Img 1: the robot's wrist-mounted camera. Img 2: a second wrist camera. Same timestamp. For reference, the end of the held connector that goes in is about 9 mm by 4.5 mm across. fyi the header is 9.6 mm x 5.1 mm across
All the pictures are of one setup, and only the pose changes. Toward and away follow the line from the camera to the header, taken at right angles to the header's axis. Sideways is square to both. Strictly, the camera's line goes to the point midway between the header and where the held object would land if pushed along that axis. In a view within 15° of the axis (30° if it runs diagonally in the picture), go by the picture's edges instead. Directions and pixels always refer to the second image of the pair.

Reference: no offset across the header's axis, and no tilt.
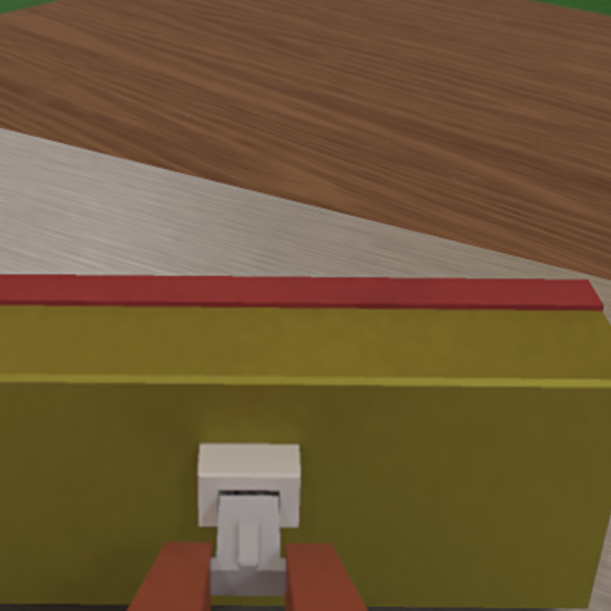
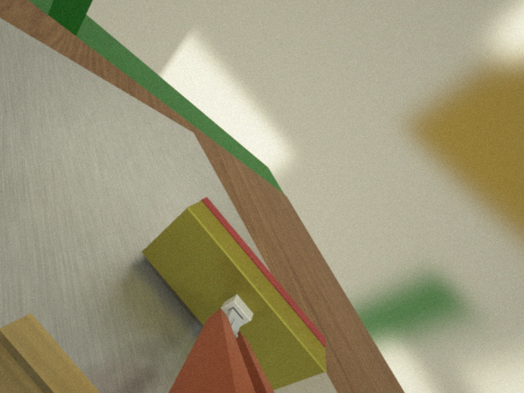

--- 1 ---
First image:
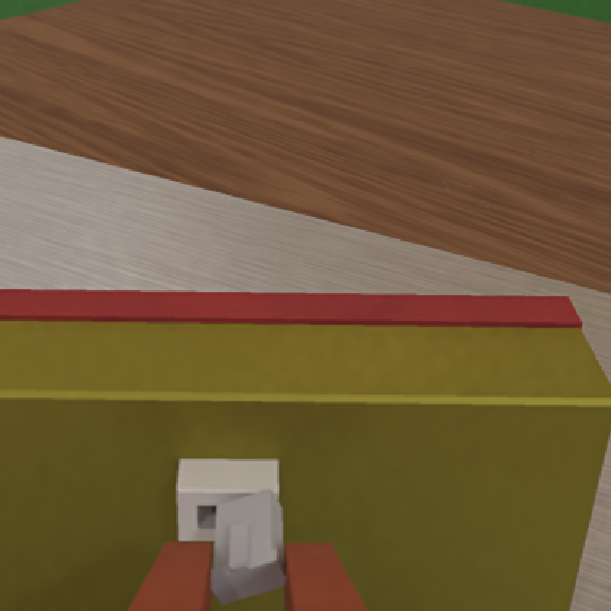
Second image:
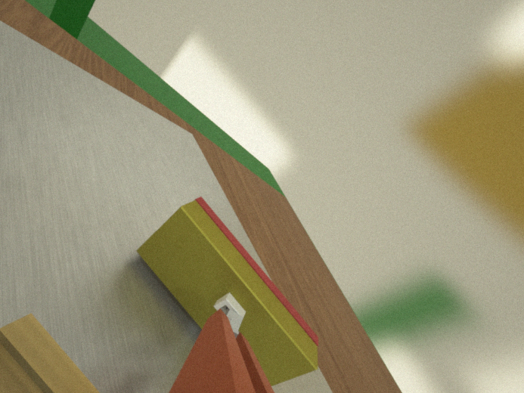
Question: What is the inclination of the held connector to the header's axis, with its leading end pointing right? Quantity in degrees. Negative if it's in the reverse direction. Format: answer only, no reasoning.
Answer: 0
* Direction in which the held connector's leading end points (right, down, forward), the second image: [0.31, -0.28, 0.91]

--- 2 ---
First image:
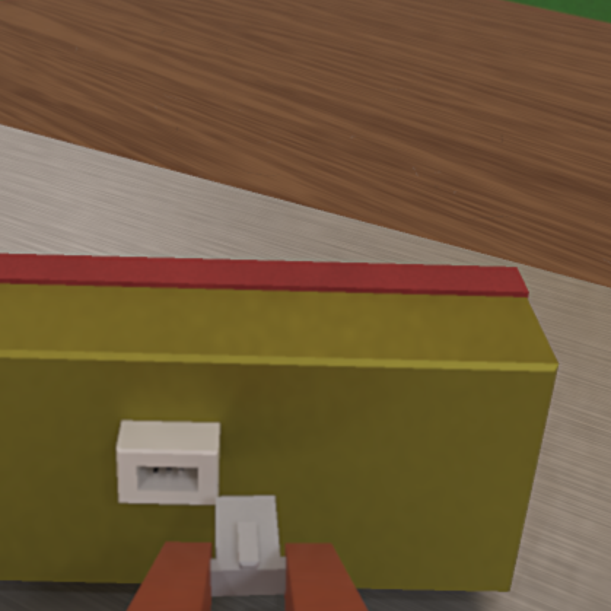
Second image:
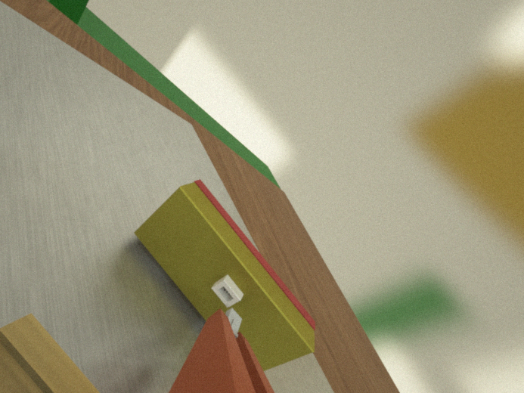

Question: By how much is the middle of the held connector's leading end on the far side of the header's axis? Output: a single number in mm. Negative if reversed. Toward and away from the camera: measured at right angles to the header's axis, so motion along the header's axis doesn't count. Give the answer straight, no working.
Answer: +7.2

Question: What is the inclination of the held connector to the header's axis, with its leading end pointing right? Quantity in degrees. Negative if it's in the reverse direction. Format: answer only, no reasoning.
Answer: -3
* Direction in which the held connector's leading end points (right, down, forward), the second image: [0.28, -0.31, 0.91]

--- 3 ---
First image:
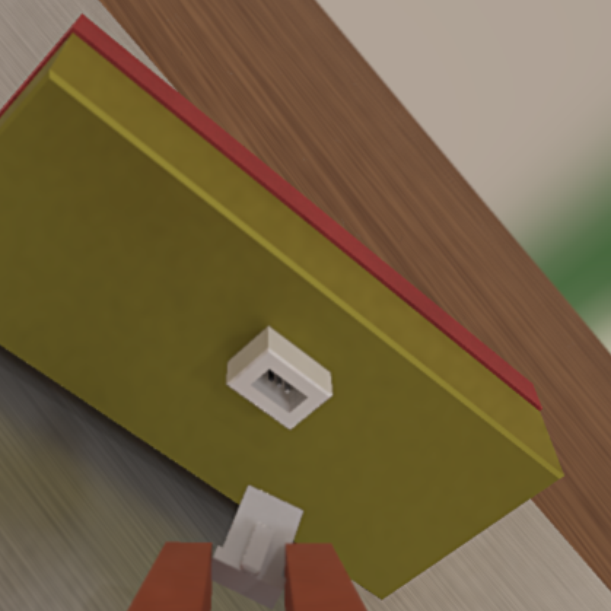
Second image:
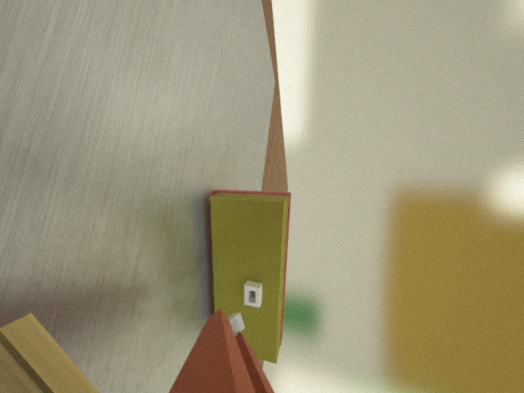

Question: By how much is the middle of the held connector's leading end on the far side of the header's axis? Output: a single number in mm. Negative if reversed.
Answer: -1.0

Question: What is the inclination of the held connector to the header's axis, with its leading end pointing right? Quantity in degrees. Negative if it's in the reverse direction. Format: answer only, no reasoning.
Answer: +16
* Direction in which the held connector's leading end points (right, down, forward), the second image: [0.54, -0.07, 0.84]
